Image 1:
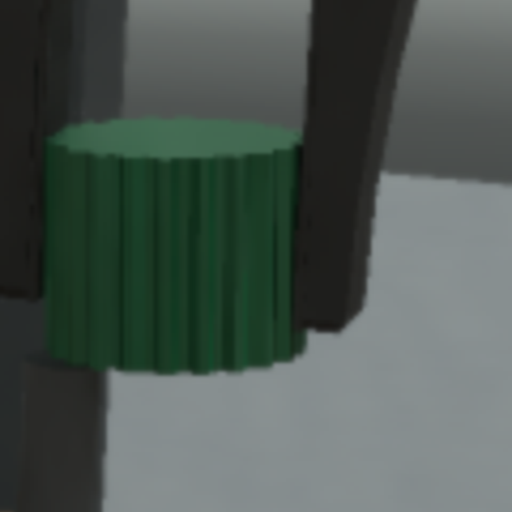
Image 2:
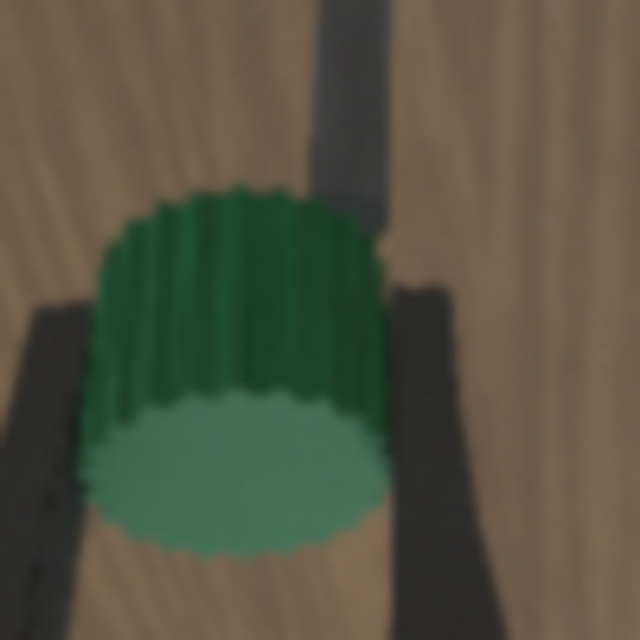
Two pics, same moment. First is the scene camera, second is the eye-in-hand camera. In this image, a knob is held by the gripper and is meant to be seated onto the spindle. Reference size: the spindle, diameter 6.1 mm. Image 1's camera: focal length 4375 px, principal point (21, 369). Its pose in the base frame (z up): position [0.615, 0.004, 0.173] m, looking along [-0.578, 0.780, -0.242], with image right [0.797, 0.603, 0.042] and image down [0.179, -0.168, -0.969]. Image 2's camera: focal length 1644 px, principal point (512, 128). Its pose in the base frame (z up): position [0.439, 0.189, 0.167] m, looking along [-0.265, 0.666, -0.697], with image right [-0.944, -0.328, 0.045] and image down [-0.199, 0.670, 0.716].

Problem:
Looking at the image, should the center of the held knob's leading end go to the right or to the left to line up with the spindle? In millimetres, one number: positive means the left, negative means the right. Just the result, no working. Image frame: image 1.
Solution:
8.9
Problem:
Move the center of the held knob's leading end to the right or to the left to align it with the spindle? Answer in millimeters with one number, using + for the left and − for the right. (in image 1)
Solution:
8.9
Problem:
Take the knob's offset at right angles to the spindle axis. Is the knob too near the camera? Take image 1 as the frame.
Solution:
No
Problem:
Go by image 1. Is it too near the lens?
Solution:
No
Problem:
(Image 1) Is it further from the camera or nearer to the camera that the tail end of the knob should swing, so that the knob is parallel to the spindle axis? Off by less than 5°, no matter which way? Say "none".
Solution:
none
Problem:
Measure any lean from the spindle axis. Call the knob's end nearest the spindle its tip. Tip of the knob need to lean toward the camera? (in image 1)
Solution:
No
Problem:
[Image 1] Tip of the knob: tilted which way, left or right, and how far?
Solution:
3° to the right
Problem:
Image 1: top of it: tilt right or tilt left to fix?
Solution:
right
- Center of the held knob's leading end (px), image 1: (175, 348)
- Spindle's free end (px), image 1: (62, 359)
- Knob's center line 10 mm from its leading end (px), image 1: (176, 224)
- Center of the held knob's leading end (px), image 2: (244, 278)
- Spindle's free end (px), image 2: (347, 221)
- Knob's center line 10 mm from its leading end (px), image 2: (242, 392)
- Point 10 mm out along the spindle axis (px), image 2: (343, 334)
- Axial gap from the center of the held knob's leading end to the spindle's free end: 0.8 mm
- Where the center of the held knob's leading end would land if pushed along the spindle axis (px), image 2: (244, 270)
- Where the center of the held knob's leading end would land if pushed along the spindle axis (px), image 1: (175, 357)
